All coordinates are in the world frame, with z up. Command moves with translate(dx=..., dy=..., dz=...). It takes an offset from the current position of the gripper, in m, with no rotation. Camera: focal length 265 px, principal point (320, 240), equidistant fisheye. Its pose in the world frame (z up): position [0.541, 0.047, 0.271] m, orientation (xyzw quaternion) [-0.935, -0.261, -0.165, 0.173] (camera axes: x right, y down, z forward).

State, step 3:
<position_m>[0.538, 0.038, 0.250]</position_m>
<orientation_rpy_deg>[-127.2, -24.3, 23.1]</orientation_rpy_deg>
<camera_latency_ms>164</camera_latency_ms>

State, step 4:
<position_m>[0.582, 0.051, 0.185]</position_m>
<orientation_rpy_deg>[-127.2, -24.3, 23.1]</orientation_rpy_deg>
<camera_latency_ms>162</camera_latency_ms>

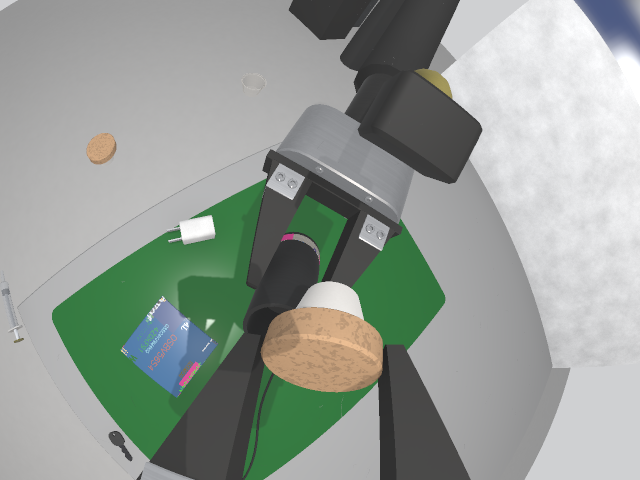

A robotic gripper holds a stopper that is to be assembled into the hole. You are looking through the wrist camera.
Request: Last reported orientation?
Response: [-127.2, -24.3, 23.1]
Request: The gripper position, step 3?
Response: [0.538, 0.038, 0.250]
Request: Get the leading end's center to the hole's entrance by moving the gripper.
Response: translate(dx=-0.008, dy=-0.021, dz=-0.024)
